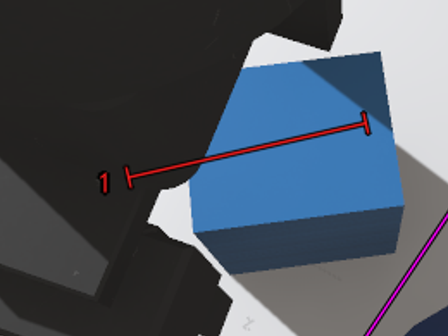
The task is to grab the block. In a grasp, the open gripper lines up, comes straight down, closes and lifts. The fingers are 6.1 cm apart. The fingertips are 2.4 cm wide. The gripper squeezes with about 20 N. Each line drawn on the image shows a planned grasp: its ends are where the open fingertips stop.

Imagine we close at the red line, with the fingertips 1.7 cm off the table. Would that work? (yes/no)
no
